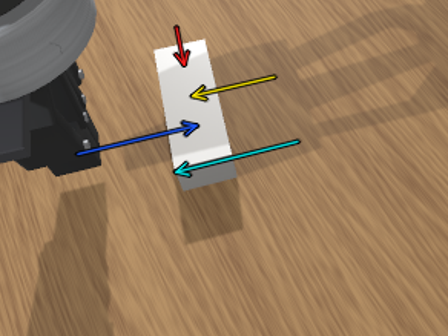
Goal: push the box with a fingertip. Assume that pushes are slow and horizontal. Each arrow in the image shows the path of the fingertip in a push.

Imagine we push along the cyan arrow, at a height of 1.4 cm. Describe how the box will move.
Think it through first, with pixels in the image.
The push goes from (298, 141) to (176, 172).
In the image, it goes mostly left.
The center of mass is at (194, 111).
The push's line passes below the center of mass.
Pushing left, below the center of mass, turns it clockwise.
Answer: It slides, and turns clockwise by about 45° (seen from above).
